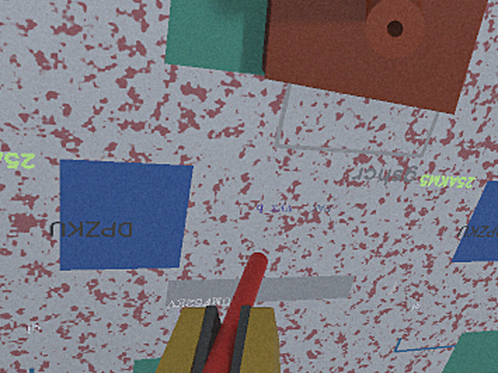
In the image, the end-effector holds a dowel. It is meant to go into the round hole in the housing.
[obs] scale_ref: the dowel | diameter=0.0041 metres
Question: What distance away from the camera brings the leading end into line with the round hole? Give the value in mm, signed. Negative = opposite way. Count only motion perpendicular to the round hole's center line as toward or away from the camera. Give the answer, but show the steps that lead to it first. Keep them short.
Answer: Leading end at [258, 260], round hole at [395, 28]
Gap along the axis ≈ 76.2 mm
Pushed straight in, it lands at [293, 105]
Its miss has a component of 88.8 px further from the camera
Scale that way ≈ 3.39 px/mm
Offset = 88.8 / 3.39 = 26.2 mm
Final answer: -26.2
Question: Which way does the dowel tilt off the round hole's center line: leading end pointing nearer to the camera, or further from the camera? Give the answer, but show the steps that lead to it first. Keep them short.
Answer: Leading end at [258, 260]
30 mm back along its center line: [232, 330]
If it were straight, that would be at [234, 364]
The difference has a component of 29.4 px nearer to the camera
At about 4.02 px/mm, that's 29.4 / 4.02 = 7.3 mm
Its back end leans asin(7.3 / 30) = 14° that way, so its leading end points further from the camera
Final answer: Further
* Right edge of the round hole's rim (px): [403, 30]
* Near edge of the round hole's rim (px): [396, 20]
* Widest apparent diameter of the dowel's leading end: 20 px
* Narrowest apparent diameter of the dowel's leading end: 17 px
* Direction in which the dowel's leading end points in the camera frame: [0.00, -0.44, 0.90]
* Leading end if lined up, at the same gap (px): [402, 167]
